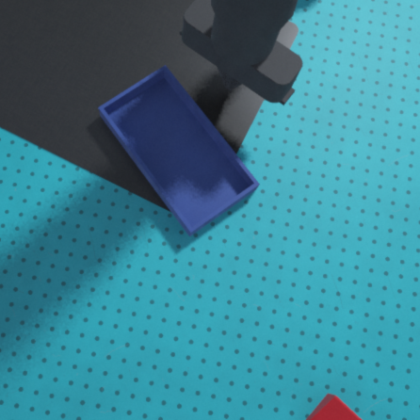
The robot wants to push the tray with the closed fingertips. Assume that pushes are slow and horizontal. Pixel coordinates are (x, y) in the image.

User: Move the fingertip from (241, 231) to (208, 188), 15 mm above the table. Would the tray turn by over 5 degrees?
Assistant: No
